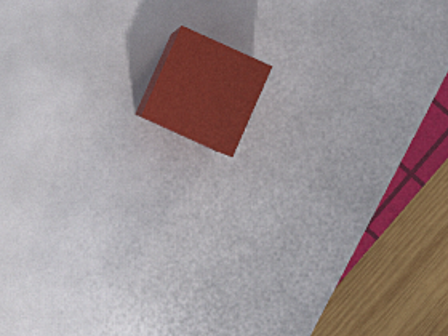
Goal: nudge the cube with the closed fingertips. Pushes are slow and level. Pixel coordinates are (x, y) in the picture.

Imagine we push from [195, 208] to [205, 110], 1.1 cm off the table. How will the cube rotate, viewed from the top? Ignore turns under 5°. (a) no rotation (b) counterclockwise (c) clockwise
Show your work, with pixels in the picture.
In the picture, it goes mostly up.
The center of mass is at [199, 91]. Projected to the push's height, it's at [195, 92].
The push's line passes right of the center of mass.
Pushing up, right of the center of mass, turns it counterclockwise.
Answer: b
